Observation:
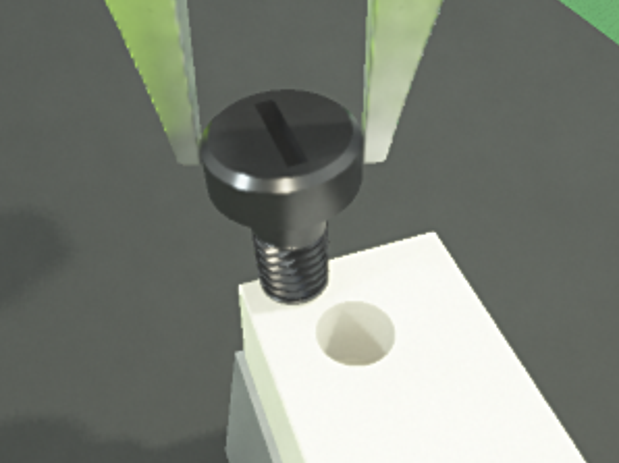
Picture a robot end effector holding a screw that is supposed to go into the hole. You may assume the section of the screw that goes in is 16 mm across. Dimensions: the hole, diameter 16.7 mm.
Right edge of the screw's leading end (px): (327, 278)
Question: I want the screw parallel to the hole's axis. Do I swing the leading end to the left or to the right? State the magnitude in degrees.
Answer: 3° left
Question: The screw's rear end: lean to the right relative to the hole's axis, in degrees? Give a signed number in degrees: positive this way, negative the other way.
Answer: -3
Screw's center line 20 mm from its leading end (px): (288, 213)
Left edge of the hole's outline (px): (315, 331)
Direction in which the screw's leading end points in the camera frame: [0.05, 0.76, 0.64]
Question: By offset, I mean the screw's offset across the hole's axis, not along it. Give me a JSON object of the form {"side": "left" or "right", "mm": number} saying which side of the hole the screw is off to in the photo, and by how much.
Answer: {"side": "left", "mm": 13}
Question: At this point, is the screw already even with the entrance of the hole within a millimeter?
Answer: Yes
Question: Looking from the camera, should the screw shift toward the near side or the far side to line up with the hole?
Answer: Near side
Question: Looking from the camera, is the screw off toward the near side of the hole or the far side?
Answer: Far side
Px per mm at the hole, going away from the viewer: 4.0
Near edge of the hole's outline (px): (356, 366)
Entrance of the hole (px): (355, 332)
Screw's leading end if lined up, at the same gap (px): (355, 330)
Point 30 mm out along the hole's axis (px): (361, 232)
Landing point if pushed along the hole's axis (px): (294, 280)
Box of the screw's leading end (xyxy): [262, 255, 327, 304]
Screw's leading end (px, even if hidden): (294, 279)
